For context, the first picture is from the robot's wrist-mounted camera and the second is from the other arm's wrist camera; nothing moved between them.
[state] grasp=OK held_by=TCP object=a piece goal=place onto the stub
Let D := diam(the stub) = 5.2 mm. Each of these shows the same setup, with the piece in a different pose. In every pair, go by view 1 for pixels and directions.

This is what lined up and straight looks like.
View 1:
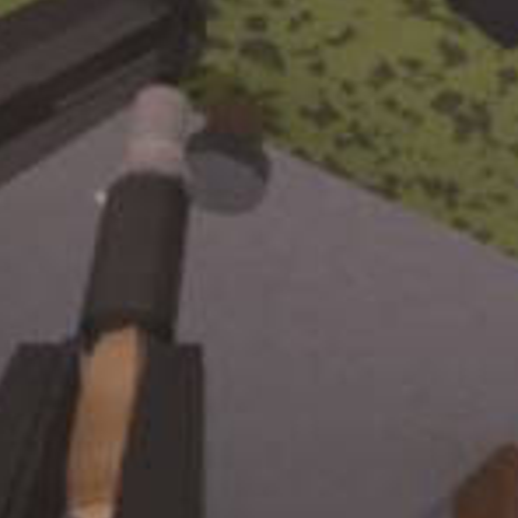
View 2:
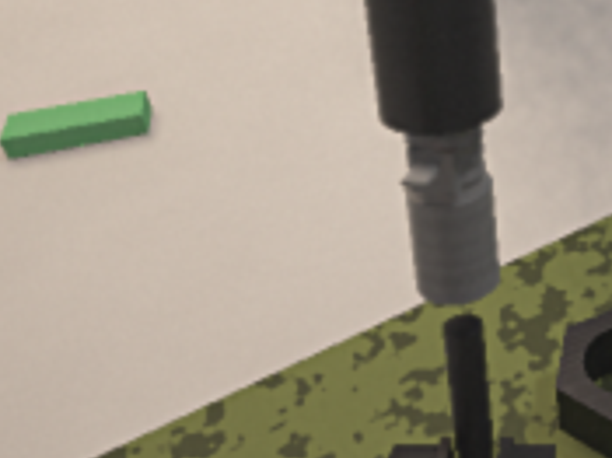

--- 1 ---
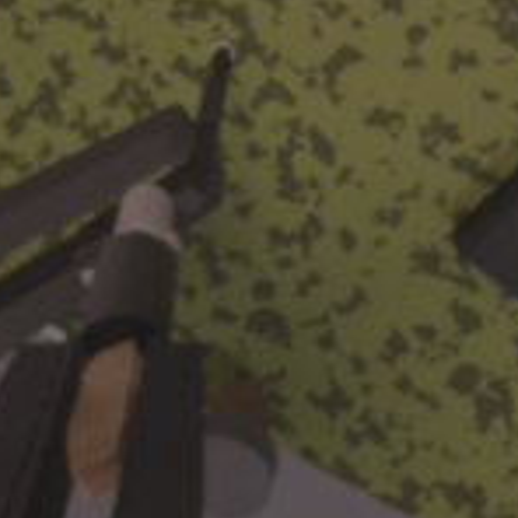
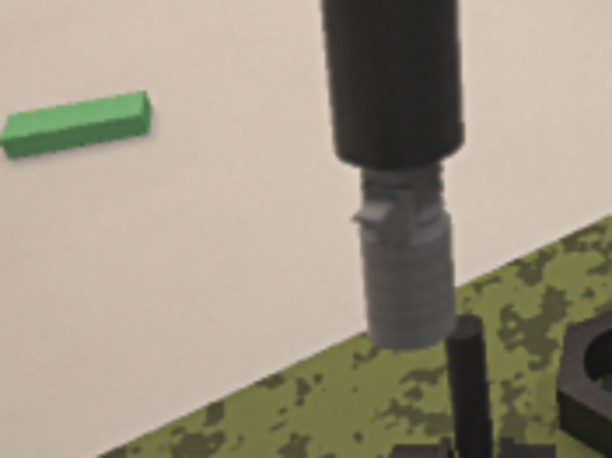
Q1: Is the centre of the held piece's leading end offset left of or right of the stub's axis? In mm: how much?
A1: 7.8 mm left

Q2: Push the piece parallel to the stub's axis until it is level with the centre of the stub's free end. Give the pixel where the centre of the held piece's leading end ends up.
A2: [150, 198]

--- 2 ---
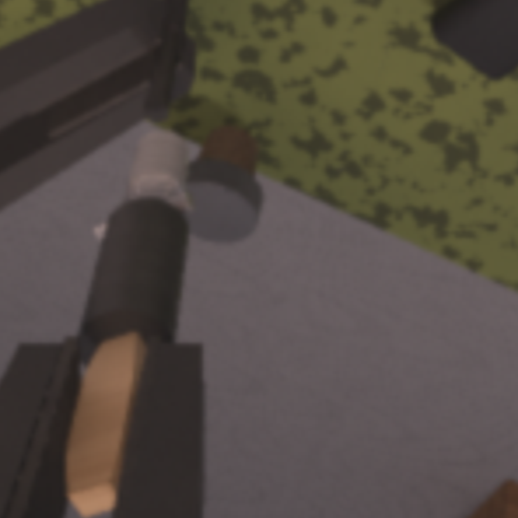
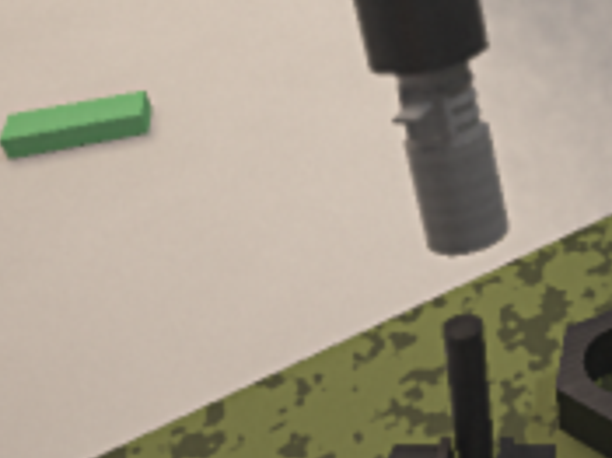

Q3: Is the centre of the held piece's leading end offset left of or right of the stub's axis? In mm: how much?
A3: 2.6 mm right

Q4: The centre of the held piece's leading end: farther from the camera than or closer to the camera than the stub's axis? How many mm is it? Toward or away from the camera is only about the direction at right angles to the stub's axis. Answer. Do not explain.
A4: 0.6 mm closer

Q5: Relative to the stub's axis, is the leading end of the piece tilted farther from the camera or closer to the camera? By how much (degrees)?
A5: 9° farther

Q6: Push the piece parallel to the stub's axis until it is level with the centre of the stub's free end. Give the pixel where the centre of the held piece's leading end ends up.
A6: [169, 112]

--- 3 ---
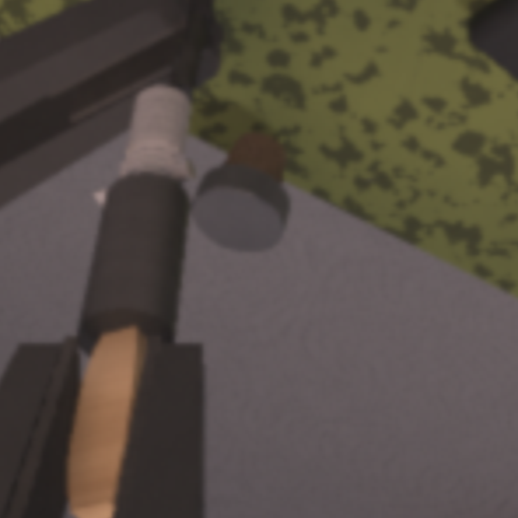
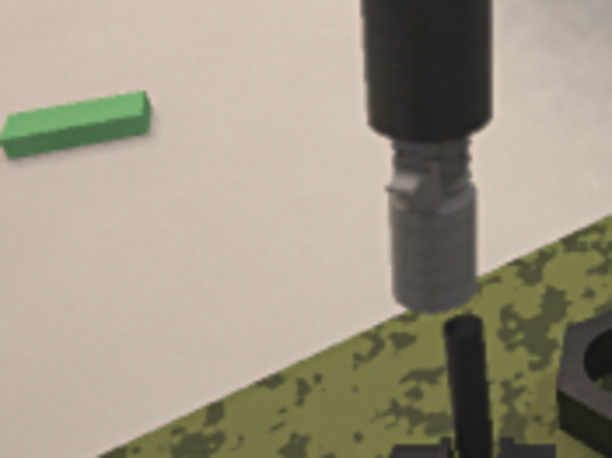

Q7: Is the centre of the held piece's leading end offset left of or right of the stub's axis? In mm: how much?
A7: 2.6 mm left

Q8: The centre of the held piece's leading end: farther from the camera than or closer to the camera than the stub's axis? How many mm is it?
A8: 1.3 mm closer

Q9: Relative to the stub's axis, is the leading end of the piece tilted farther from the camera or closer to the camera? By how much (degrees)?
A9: 3° closer

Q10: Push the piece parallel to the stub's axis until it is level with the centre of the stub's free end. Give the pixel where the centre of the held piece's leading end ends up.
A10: [167, 85]

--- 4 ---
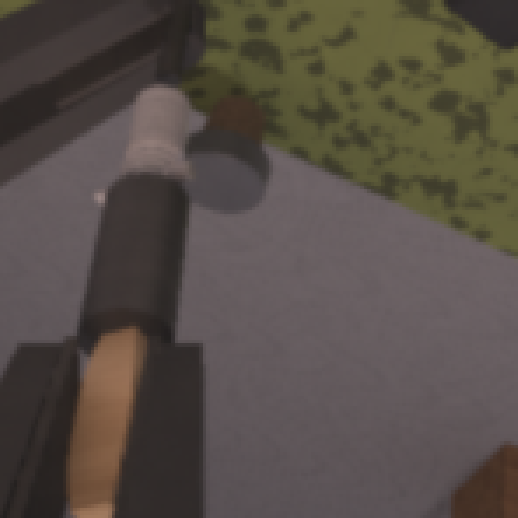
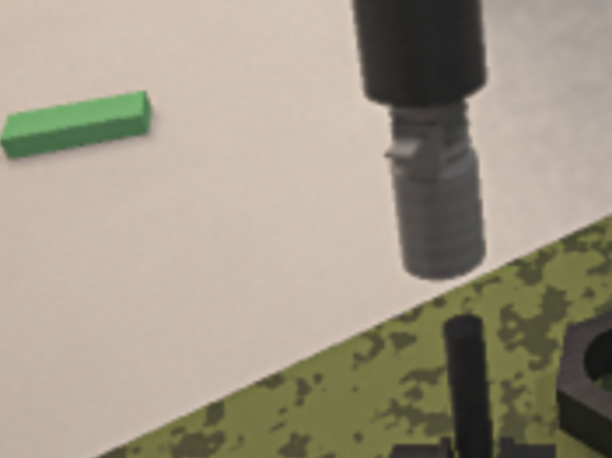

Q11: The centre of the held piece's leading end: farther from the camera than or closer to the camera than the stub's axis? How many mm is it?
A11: 2.1 mm closer

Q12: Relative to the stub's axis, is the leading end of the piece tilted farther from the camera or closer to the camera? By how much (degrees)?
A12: 0°

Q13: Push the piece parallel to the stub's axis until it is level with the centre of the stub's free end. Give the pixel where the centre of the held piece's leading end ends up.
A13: [168, 74]

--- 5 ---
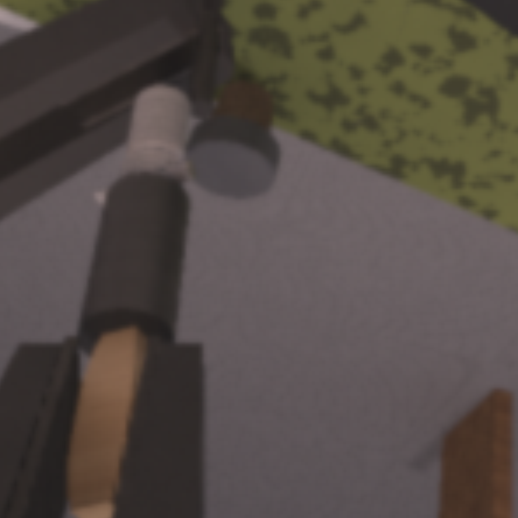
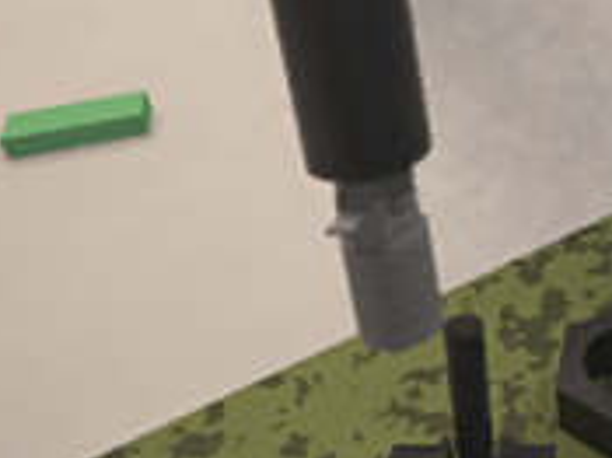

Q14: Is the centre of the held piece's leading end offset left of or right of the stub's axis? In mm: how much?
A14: 7.0 mm left

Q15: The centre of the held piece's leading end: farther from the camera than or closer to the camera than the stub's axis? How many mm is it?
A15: 2.9 mm closer

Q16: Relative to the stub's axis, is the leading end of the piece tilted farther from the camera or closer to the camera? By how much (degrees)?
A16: 3° farther

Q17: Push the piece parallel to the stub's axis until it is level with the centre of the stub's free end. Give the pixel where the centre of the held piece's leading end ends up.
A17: [164, 96]
